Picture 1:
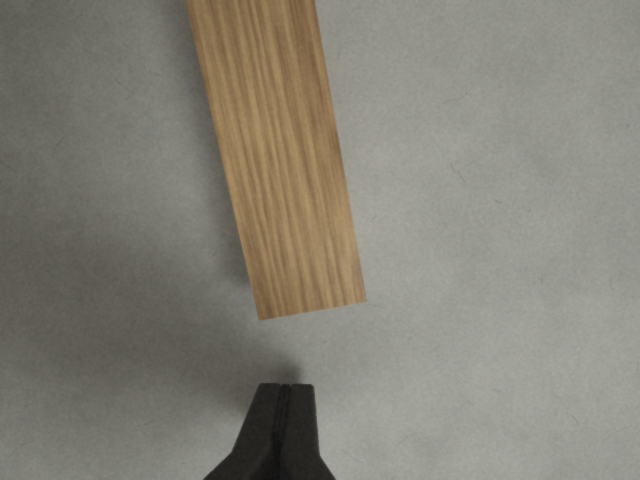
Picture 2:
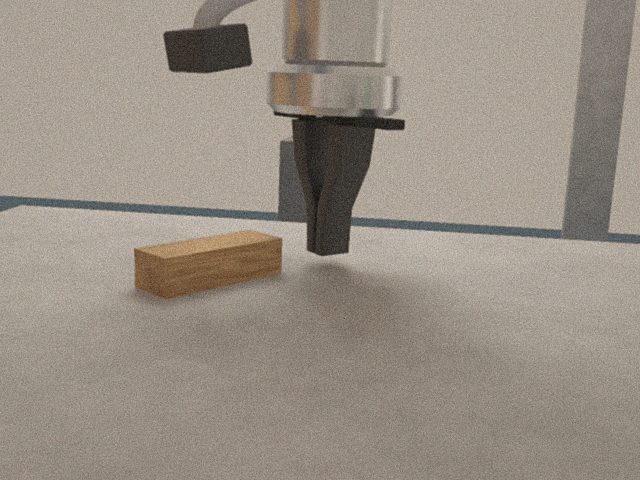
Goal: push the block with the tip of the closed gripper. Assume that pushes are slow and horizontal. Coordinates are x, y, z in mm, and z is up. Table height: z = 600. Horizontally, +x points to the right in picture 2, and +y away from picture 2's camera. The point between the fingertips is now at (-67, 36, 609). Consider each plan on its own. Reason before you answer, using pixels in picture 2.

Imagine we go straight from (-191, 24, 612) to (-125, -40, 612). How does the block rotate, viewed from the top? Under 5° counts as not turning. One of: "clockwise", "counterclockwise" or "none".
Center of mass: (211, 261)
Path: (132, 243) to (224, 273)
Looking along the push, its line passes 13 mm right of the center of mass.
Pushing on the right turns it counterclockwise.
Answer: counterclockwise

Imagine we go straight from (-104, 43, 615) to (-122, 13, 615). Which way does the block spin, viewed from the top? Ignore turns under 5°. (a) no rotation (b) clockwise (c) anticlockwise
Center of mass: (211, 261)
Path: (271, 237) to (239, 246)
The line of the push goes through the center of mass.
That leaves almost no lever to turn it.
Answer: a
